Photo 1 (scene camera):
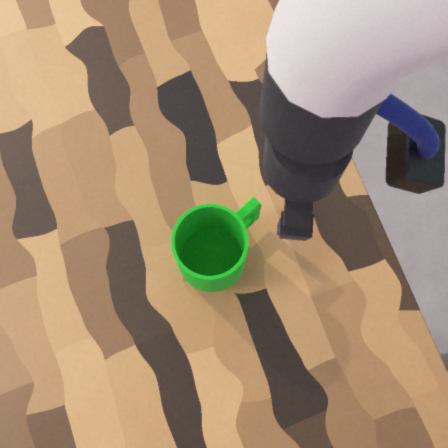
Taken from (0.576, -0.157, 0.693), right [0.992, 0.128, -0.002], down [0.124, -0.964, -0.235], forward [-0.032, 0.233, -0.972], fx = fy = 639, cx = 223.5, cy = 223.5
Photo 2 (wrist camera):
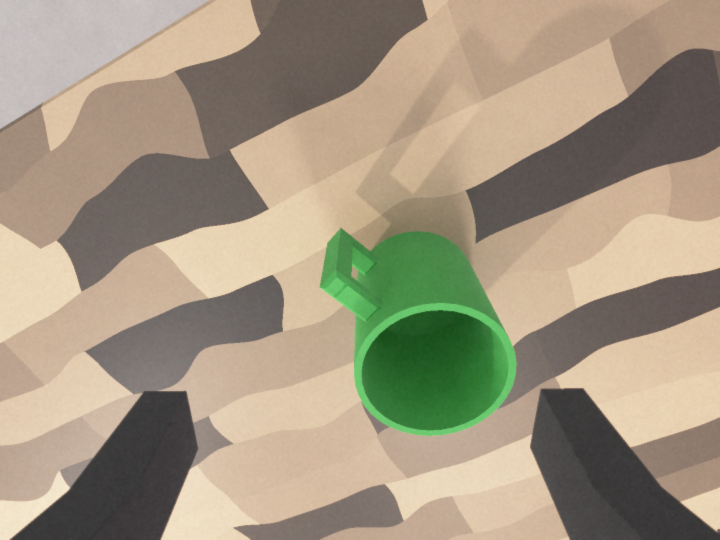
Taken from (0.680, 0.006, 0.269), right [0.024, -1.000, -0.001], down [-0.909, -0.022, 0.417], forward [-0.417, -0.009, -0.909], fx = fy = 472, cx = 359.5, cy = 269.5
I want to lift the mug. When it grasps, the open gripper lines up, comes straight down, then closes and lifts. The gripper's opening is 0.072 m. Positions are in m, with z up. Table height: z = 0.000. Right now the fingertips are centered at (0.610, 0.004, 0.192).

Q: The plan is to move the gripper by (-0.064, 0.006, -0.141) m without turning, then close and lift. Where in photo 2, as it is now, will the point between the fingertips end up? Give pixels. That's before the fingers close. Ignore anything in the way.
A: (348, 326)

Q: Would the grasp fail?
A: No
